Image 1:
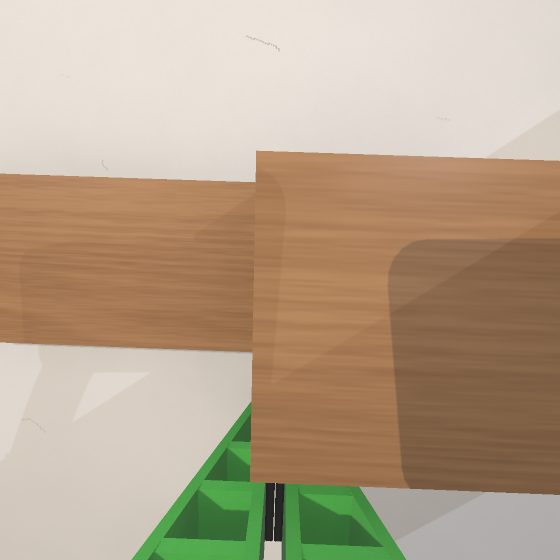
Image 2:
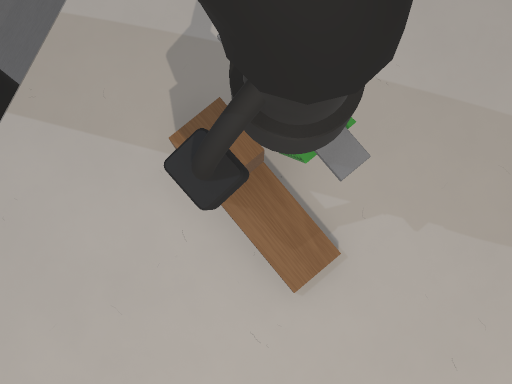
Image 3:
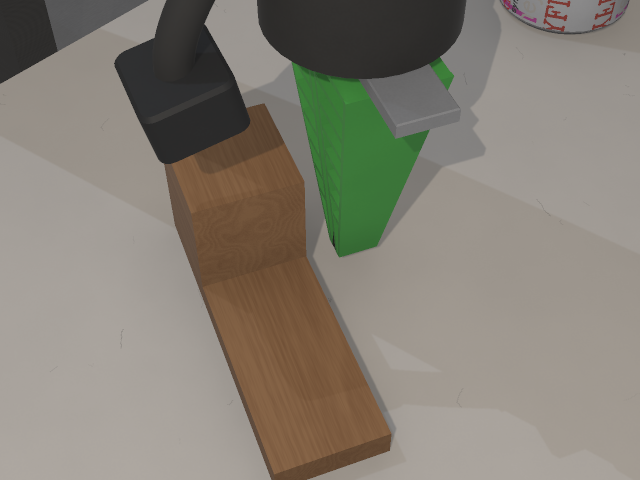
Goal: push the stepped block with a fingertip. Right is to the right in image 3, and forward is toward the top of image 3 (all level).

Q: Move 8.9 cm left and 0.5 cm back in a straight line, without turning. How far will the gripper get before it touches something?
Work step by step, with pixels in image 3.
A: Path of the gripper's tip: [353, 242] to [149, 251]
Height above the table: 0.8 cm to 0.8 cm
After 1.0 cm, a finger hits the stepped block at [301, 177].
Answer: About 1.0 cm
